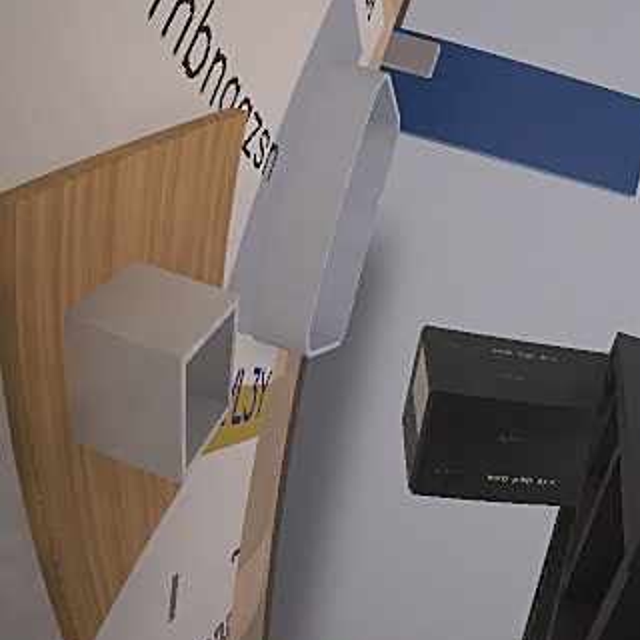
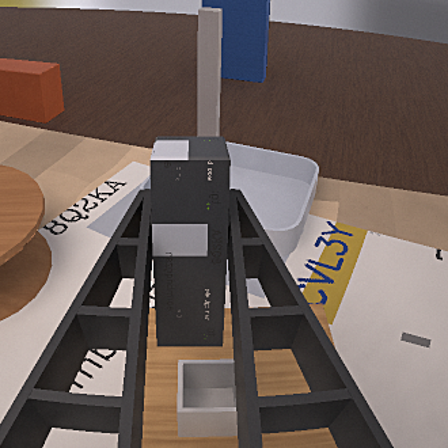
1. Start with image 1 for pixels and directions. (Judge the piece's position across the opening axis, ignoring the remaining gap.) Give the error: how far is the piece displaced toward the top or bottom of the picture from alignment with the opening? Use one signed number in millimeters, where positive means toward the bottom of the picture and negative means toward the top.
-7.4 mm
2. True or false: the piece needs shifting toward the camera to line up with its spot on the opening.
False
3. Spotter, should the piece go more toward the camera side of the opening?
No
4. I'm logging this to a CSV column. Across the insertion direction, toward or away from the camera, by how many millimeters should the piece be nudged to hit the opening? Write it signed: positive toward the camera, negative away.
-5.1
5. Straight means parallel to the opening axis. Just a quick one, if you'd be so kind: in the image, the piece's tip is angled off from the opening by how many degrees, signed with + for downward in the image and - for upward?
+6°
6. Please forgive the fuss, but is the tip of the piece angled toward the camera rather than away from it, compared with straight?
Yes
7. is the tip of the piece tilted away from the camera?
no
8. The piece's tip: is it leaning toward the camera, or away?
toward
